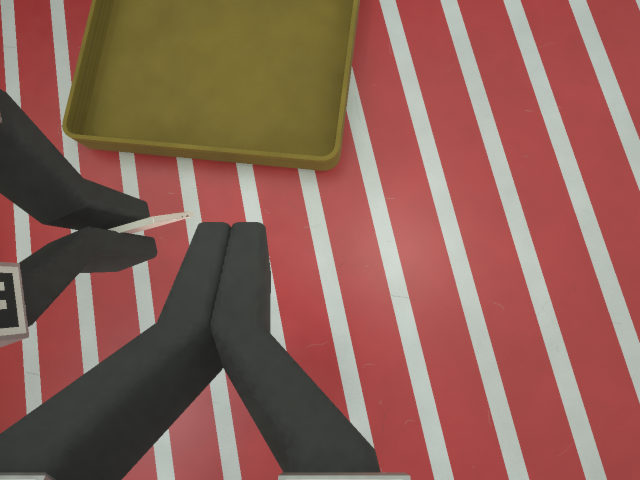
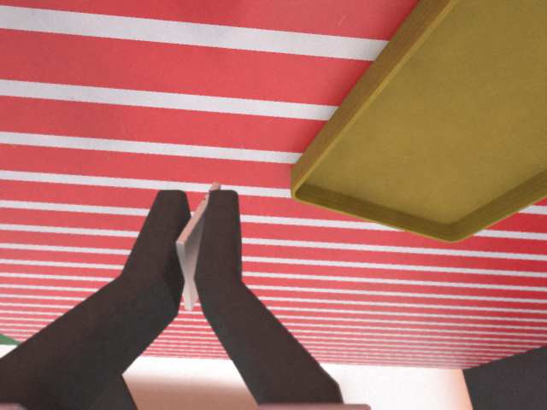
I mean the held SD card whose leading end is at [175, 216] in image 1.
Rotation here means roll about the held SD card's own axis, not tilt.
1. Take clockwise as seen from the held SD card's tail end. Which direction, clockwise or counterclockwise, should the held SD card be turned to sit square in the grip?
Counterclockwise
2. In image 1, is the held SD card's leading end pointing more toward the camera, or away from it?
Toward
